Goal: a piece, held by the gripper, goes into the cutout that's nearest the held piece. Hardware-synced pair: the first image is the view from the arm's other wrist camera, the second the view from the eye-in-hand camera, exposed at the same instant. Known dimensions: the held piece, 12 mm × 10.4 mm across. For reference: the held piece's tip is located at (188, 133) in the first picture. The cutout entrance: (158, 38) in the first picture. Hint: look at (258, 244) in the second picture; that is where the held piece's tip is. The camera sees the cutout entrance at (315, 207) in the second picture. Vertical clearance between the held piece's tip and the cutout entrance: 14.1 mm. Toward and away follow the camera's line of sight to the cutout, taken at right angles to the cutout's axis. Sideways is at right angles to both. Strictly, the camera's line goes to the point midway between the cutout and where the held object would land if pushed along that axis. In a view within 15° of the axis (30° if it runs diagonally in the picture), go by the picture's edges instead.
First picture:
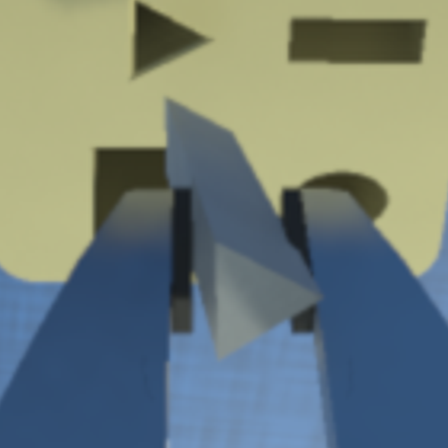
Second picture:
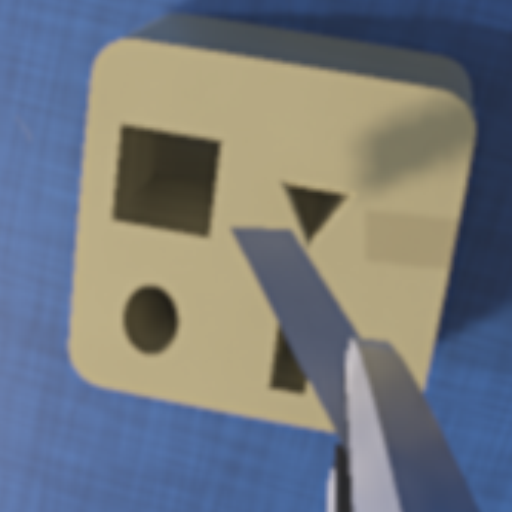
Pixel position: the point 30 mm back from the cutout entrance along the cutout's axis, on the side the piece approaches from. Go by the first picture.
(160, 141)

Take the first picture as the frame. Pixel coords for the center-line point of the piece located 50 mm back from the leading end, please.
(215, 204)

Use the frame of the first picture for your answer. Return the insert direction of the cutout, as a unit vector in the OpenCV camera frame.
[-0.04, -0.60, 0.80]

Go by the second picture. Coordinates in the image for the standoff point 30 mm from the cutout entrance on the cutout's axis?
(295, 258)

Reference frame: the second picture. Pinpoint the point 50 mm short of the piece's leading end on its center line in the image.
(331, 374)

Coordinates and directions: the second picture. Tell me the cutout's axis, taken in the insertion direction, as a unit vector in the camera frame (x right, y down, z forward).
[0.09, -0.27, 0.96]

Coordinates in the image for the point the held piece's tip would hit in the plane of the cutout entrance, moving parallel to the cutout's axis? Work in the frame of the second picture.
(270, 221)

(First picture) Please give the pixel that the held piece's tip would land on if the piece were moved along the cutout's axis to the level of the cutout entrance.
(185, 86)

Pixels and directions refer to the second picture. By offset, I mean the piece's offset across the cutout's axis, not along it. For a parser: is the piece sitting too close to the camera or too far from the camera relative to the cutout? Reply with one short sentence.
It is too far from the camera.

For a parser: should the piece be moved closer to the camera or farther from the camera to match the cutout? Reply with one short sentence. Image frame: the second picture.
It should be moved closer to the camera.

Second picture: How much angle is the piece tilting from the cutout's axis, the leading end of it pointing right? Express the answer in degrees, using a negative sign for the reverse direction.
-22

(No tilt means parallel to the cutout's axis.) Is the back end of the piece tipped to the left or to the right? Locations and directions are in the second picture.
right

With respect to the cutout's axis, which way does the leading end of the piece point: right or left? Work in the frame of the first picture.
Left

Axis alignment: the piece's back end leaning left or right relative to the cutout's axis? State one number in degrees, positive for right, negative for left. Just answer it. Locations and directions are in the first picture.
+3
